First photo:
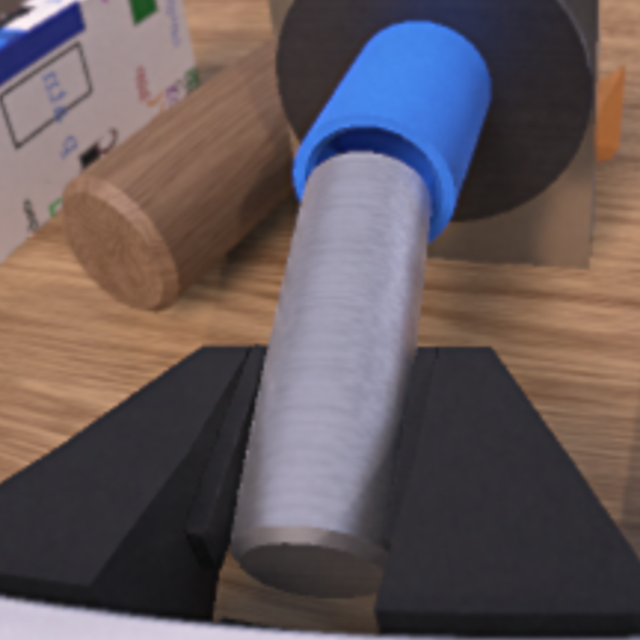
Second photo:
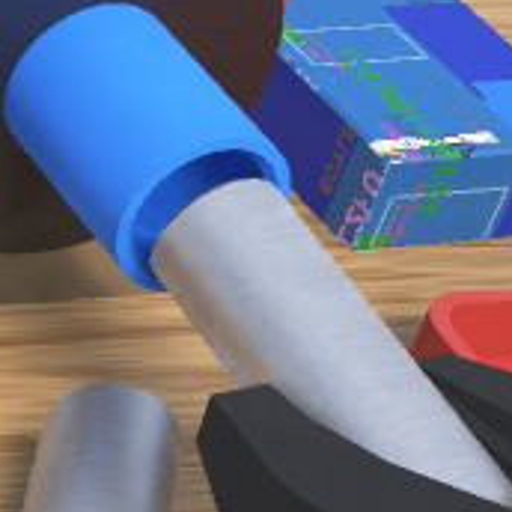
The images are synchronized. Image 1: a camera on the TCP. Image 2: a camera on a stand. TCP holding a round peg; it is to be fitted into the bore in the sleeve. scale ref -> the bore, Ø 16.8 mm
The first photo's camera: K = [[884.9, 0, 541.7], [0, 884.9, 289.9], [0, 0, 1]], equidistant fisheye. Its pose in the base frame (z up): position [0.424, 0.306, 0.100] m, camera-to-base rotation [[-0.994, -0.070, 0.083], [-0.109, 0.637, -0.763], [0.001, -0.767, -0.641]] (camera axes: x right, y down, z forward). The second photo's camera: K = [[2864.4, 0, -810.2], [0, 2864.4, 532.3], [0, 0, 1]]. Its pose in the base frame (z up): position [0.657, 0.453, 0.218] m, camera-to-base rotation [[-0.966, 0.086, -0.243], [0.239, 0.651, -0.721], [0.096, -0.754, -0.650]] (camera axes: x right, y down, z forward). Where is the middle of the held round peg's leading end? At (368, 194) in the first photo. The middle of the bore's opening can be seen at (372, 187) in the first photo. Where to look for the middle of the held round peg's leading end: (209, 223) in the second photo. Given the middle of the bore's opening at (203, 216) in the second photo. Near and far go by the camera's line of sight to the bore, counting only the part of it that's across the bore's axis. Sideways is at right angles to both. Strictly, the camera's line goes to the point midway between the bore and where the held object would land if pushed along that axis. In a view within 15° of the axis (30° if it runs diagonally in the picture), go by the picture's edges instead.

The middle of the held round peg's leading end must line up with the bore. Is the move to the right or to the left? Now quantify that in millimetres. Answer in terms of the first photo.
right, 0.1 mm
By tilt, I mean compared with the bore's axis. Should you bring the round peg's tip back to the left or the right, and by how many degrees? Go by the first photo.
The right, 11°
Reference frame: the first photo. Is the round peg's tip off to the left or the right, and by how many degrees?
The left, 11°
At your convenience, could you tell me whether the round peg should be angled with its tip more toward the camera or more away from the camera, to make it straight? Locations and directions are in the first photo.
Away
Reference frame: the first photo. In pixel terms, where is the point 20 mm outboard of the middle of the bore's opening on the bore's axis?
(328, 284)
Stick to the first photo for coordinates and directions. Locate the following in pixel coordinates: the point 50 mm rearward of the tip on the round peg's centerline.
(314, 557)
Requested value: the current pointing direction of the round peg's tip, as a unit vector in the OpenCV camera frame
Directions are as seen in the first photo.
[-0.01, -0.76, 0.65]
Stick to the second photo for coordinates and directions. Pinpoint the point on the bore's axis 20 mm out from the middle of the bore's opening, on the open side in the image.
(290, 316)
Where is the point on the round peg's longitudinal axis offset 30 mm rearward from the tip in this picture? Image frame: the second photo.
(352, 409)
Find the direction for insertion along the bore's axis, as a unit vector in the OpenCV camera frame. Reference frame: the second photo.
[-0.24, -0.65, 0.72]
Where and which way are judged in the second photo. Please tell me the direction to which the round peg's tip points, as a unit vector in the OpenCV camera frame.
[-0.33, -0.76, 0.56]
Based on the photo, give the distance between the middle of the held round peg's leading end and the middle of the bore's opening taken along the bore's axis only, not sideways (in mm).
1.6 mm
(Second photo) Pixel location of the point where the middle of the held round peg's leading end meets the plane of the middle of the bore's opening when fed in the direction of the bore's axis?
(202, 215)
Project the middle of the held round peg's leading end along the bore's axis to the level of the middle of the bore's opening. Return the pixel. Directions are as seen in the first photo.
(372, 187)
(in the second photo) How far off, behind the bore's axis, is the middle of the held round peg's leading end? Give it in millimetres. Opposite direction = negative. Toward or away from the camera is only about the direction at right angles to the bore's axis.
-0.1
